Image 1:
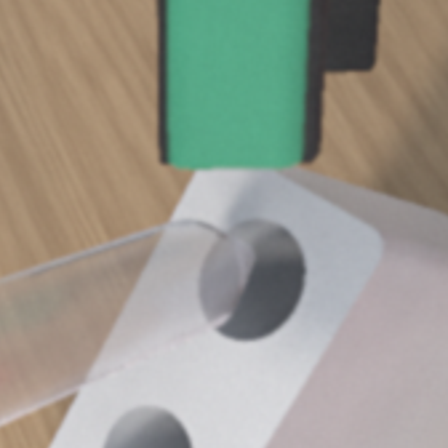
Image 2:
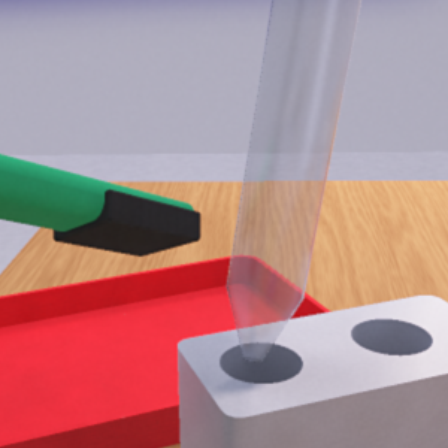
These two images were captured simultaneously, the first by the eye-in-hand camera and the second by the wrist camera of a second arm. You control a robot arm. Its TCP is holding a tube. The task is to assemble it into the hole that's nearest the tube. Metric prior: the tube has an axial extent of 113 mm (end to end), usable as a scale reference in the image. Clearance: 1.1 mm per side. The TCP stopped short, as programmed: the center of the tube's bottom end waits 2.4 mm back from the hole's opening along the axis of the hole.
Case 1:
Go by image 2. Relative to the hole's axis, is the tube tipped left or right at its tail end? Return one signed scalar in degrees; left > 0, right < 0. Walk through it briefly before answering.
Leading end at [252, 359]
50 mm back along its center line: [294, 126]
If it were straight, that would be at [262, 127]
The difference has a component of 33.0 px right
At about 5.14 px/mm, that's 33.0 / 5.14 = 6.4 mm
Its tail end leans asin(6.4 / 50) = 7° that way, so its leading end points left
So: -7

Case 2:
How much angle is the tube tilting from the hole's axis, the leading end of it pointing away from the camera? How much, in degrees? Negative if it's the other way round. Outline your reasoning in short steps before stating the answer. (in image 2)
If it were straight, the tube would be seen about 60° from end-on
It's seen about 78° from end-on
Its tail end leans 78 - 60 = 18° away from the camera, so its leading end points towards the camera
So: -18

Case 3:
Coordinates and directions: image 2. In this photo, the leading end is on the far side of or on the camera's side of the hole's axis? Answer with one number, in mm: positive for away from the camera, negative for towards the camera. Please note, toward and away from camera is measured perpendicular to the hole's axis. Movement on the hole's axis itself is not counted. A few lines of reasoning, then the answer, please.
Image 2: leading end at [252, 359], hole at [260, 362]
Image 1: leading end at [242, 256], hole at [250, 280]
Let g be the gap along the axis, d the offset away from image 2's camera, and s the offset to the right in image 2
s ≈ -1.9 mm
In image 2 it looks 0.5 mm out along the axis: 0.87 g + 0.5 d = 0.5
In image 1 it looks 2.1 mm out along the axis: 0.56 g - 0.6 d + 0.58 s = 2.1
Solving: g = 2.4 mm, d = -3.1 mm
So: -3.1

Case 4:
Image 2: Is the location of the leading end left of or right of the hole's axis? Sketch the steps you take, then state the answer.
Leading end at [252, 359], hole at [260, 362]
Gap along the axis ≈ 2.4 mm
Pushed straight in, it lands at [252, 368]
Its miss has a component of 8.2 px left
Scale that way ≈ 4.33 px/mm
Offset = 8.2 / 4.33 = 1.9 mm
So: left
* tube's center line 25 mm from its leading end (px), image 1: [154, 290]
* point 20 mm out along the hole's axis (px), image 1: [174, 266]
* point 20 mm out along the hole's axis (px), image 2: [264, 282]
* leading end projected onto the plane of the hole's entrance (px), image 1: [251, 257]

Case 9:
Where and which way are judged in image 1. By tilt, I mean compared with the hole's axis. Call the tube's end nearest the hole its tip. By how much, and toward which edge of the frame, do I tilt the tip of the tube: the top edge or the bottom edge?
17° toward the bottom edge

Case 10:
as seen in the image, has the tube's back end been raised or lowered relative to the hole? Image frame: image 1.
it's been lowered.

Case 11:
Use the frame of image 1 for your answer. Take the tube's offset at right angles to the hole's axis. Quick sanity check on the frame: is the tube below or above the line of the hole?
Above
